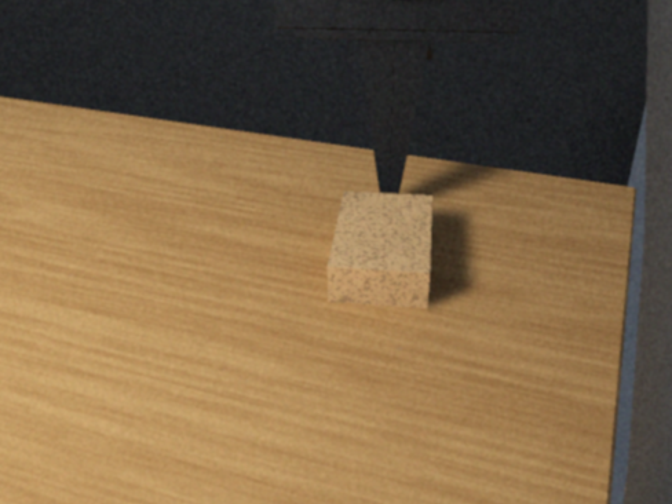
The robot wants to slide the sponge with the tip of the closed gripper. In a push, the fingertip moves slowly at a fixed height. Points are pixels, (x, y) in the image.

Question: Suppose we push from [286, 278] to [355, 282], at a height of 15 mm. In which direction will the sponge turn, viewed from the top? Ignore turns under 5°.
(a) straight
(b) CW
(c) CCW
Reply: c

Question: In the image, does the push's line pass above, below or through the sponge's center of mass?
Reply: Below it

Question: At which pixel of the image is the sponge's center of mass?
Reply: [382, 245]

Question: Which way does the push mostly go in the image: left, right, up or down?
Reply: right
